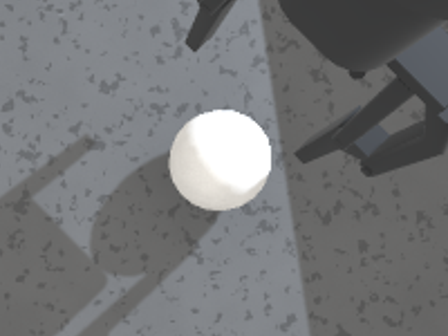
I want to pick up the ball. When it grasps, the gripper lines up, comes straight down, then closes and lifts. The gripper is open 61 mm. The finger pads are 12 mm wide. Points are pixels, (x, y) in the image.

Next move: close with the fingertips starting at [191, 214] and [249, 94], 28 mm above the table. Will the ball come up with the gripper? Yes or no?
Yes
